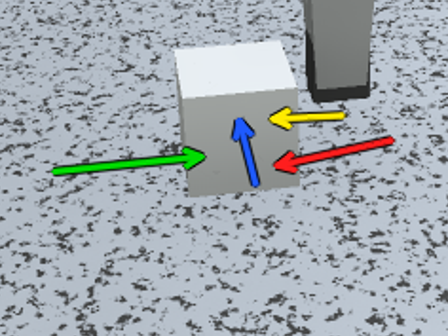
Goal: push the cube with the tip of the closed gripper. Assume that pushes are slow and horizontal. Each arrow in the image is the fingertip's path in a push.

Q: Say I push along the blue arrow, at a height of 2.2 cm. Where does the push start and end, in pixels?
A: From (255, 183) to (239, 121)

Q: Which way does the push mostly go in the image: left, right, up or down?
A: up

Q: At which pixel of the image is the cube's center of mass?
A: (235, 116)

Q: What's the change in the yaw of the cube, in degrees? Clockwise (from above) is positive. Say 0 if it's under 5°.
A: 0
